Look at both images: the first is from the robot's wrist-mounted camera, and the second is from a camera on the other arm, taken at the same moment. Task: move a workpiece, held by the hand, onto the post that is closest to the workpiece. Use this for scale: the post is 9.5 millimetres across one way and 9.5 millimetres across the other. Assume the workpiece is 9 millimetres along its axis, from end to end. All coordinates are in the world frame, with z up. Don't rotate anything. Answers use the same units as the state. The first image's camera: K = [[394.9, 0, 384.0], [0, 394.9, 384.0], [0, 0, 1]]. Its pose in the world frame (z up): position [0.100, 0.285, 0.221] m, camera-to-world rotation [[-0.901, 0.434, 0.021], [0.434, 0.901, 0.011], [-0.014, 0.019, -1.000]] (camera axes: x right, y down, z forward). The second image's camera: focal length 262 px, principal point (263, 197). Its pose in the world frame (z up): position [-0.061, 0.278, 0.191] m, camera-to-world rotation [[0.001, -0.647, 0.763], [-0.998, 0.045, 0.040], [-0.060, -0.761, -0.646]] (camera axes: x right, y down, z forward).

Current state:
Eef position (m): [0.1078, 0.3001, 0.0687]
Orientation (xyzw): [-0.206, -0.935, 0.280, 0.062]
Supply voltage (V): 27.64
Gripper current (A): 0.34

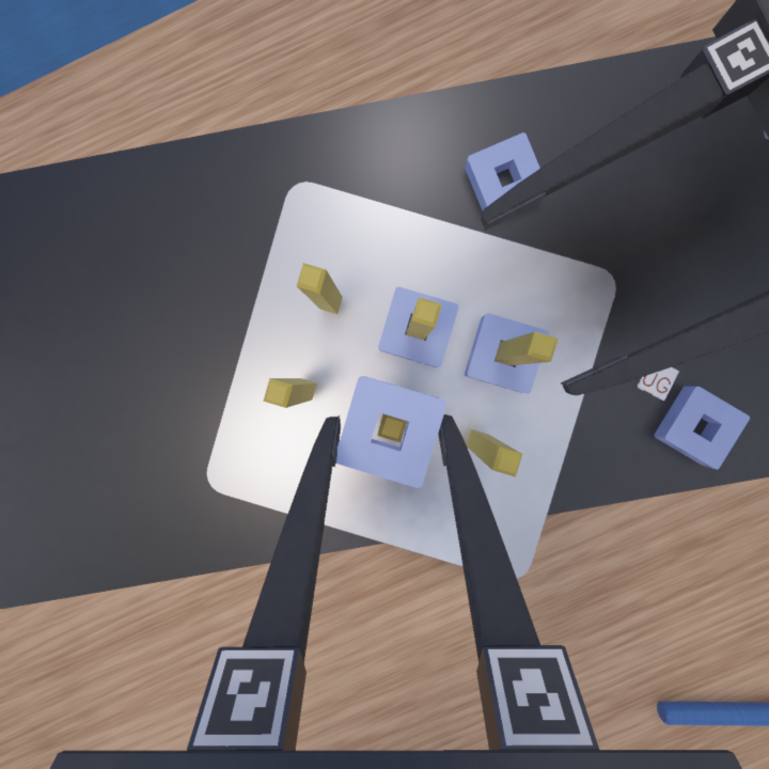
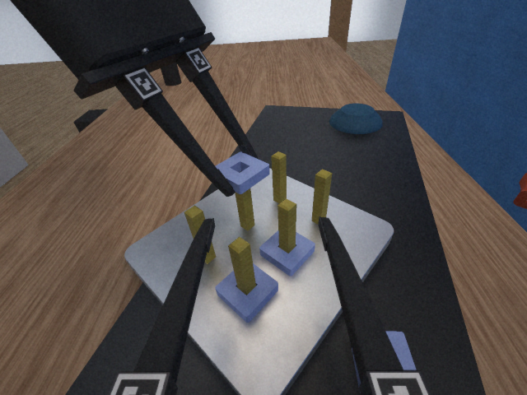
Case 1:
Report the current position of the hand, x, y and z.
[0.1078, 0.3001, 0.0687]
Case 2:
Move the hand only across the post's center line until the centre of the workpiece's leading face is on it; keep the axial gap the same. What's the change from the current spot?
[-0.0008, 0.0004, 0.0000]
